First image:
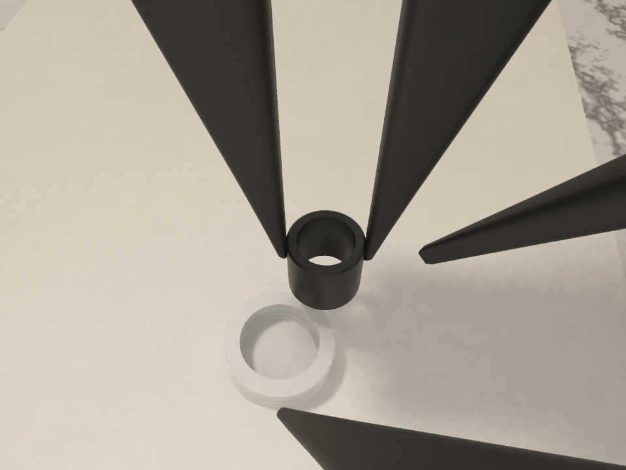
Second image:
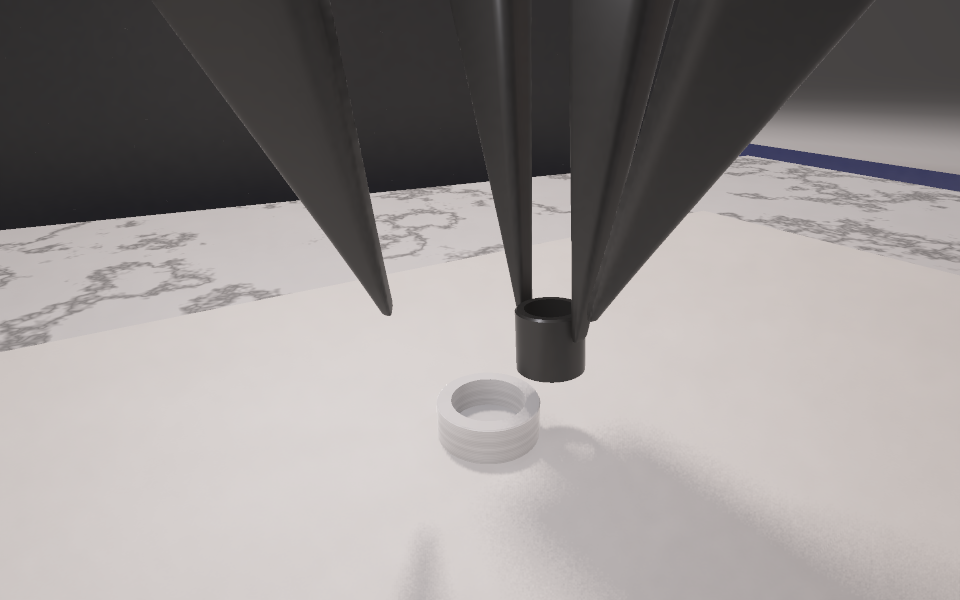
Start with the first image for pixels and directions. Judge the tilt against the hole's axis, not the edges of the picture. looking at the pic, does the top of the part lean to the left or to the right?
left
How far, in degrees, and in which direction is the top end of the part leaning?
4.8° to the left
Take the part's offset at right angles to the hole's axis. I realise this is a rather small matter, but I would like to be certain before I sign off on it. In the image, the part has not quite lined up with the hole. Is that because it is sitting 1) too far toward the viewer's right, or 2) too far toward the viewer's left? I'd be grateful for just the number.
1
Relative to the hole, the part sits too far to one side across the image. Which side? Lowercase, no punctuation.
right
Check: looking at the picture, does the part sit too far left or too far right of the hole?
Too far right
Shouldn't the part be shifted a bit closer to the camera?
Yes
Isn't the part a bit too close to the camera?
No
